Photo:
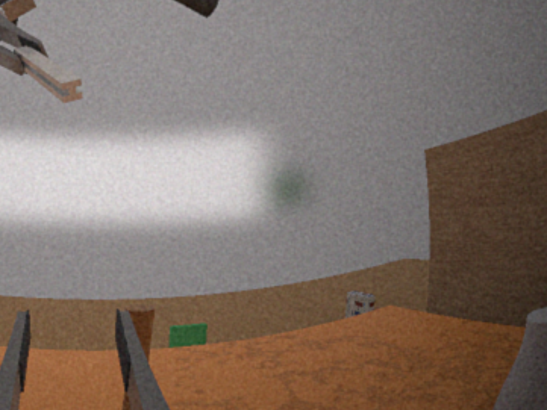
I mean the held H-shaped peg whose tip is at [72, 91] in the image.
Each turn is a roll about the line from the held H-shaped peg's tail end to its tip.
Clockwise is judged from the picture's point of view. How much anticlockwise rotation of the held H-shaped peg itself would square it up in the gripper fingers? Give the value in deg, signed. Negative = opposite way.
18
